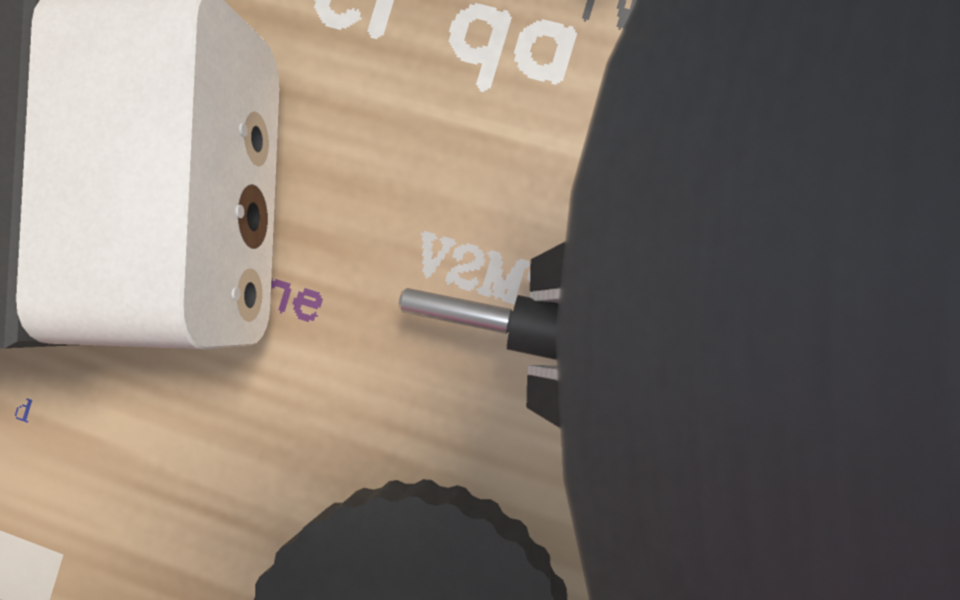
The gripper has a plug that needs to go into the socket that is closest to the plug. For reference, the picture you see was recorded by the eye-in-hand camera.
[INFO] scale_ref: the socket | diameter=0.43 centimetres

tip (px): (401, 299)
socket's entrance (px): (249, 295)
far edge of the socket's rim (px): (256, 295)
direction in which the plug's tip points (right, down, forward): [-0.97, -0.20, 0.12]
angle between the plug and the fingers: 65°
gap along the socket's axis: 0.0252 m
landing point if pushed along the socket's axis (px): (250, 295)
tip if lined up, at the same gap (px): (401, 299)
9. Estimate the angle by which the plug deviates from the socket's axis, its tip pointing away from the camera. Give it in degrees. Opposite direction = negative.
+1
